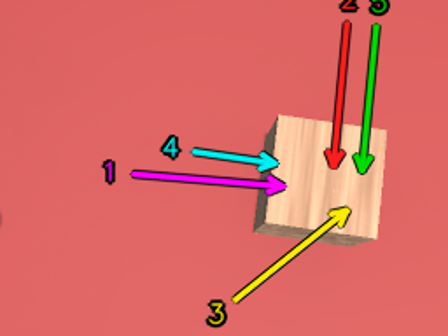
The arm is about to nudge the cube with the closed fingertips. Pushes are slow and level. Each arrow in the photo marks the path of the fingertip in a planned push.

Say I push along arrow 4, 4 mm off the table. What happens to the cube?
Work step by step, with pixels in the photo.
The push goes from (194, 151) to (275, 163).
In the photo, it goes mostly right.
The center of mass is at (316, 184). Projected to the push's height, it's at (310, 189).
The push's line passes above the center of mass.
Pushing right, above the center of mass, turns it clockwise.
Answer: It slides, and turns clockwise by about 15° (seen from above).
